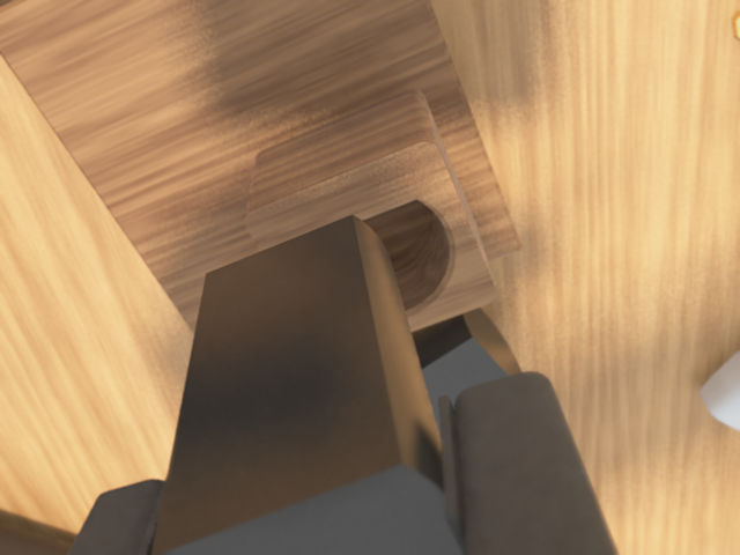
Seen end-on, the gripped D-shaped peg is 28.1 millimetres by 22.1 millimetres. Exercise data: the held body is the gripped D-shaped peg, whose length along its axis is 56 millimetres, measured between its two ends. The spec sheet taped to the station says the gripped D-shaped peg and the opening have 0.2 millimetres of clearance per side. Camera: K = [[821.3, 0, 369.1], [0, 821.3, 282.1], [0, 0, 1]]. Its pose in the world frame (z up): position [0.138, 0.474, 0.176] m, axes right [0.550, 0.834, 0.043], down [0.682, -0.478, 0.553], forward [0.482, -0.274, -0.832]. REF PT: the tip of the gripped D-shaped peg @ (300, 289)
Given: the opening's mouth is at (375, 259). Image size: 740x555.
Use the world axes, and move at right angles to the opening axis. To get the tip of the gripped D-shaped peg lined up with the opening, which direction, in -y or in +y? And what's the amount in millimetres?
+y, 3.0 mm
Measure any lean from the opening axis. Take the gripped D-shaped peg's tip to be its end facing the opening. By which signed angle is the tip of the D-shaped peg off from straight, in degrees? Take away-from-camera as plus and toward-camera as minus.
+7°
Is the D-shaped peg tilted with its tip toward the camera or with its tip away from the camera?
It's tilted 7° with its tip away from the camera.
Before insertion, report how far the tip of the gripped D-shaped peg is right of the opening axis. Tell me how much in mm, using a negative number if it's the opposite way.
-12.4
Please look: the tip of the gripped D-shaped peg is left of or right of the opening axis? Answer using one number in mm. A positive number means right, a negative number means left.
-12.4
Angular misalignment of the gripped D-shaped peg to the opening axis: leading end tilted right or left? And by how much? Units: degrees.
Left, 3°
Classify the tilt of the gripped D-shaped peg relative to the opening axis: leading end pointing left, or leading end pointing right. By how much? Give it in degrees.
Left, 3°
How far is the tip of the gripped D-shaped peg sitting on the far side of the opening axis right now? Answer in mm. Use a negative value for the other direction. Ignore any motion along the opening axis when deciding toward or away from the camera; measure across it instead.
-13.6
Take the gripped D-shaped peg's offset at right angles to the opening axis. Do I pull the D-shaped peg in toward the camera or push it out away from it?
Push it out away from the camera, 13.6 mm.
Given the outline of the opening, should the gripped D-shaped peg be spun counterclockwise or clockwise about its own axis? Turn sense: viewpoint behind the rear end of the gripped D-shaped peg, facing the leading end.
Counterclockwise
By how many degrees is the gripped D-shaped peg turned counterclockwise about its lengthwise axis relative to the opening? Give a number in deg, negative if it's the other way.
-2
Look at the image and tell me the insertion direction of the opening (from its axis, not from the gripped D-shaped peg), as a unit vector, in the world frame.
[0.00, 0.00, -1.00]
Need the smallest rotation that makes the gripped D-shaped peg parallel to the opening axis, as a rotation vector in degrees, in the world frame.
[6, 4, 0]
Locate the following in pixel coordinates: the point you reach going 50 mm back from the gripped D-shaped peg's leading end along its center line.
(310, 529)
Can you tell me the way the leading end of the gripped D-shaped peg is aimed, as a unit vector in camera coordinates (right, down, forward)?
[-0.09, -0.44, 0.89]
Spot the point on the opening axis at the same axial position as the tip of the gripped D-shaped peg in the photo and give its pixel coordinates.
(384, 358)
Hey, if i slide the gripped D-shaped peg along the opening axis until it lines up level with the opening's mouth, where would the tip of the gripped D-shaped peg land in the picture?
(305, 196)
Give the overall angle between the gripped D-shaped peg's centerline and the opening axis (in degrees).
8°
